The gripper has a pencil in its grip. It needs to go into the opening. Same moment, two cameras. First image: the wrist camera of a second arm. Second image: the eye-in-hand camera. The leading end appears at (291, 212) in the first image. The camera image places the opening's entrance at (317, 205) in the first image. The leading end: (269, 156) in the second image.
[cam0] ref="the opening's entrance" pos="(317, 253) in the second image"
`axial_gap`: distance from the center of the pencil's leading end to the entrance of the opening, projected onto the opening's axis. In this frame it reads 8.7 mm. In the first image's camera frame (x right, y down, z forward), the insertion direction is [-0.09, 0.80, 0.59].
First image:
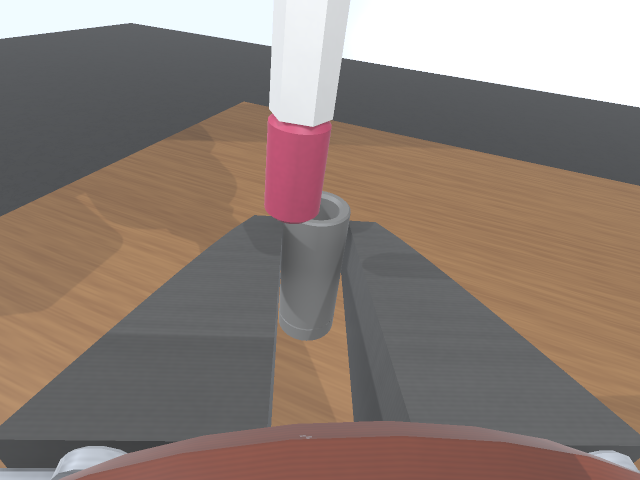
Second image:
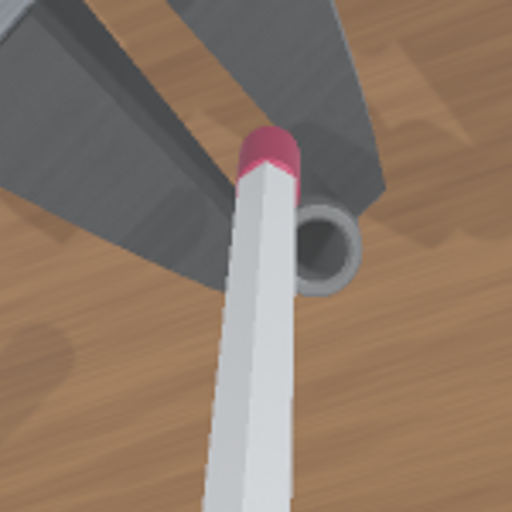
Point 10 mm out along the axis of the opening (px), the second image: (320, 280)
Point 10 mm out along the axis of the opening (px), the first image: (322, 159)
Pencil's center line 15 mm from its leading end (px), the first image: (300, 112)
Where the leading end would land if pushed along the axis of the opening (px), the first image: (288, 257)

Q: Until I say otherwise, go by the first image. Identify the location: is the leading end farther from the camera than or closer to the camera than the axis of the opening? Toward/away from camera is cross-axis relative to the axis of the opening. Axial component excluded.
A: Closer

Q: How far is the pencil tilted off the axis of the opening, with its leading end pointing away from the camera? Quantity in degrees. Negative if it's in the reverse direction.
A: 1

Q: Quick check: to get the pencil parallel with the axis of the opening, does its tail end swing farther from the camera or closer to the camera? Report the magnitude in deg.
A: 1° farther
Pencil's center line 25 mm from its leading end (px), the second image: (265, 225)
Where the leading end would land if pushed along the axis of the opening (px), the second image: (268, 135)

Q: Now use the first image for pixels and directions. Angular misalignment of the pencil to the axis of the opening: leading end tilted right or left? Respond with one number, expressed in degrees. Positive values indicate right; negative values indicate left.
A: -2

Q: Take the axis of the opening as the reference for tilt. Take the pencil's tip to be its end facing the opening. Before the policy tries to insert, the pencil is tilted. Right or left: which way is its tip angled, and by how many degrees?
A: Left, 2 degrees
